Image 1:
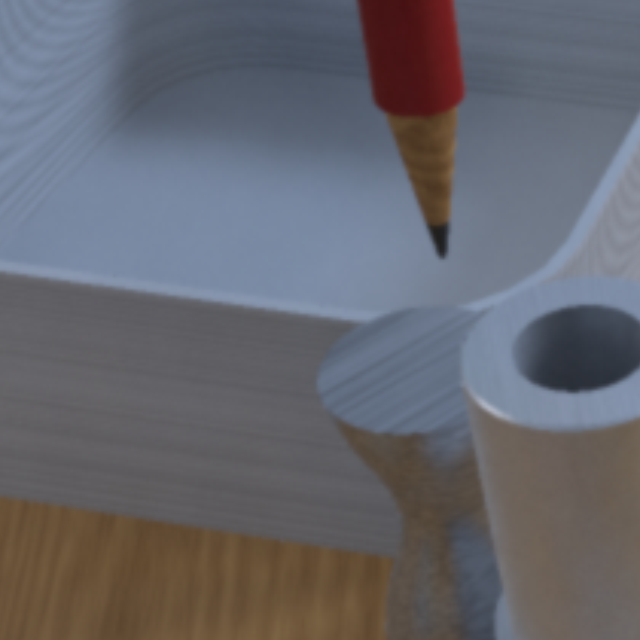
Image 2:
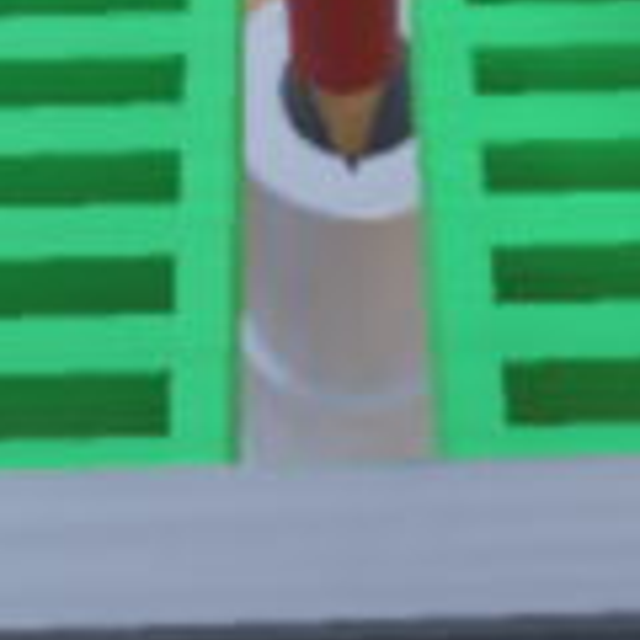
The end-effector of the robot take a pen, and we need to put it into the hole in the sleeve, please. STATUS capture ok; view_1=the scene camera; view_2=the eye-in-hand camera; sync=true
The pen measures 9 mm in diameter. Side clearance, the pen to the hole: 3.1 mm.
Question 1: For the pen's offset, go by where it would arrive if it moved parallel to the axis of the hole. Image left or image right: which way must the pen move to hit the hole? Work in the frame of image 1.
Image right
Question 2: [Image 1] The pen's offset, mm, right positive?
-13 mm
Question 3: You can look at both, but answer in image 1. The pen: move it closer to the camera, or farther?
Closer
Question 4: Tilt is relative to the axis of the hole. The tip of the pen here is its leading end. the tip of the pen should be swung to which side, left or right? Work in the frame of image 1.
right
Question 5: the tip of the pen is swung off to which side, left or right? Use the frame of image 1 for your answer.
left
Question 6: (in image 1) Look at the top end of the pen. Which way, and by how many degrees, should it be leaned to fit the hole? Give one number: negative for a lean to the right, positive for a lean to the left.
+2°
